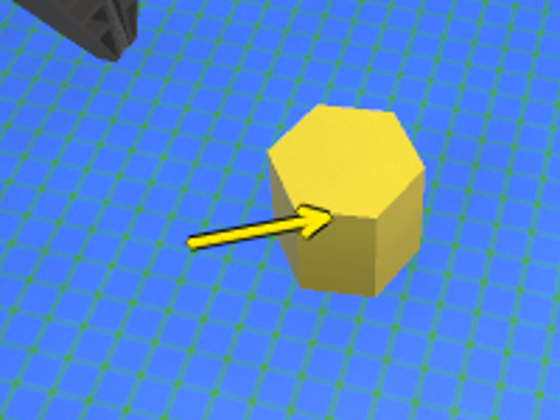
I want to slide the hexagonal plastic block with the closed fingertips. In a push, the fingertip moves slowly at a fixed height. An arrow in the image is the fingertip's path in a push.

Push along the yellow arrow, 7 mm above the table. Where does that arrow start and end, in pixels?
From (191, 243) to (325, 217)

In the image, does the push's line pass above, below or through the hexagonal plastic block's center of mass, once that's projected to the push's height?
Above it

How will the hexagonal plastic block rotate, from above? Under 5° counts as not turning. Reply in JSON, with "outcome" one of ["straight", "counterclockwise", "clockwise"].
{"outcome": "clockwise"}
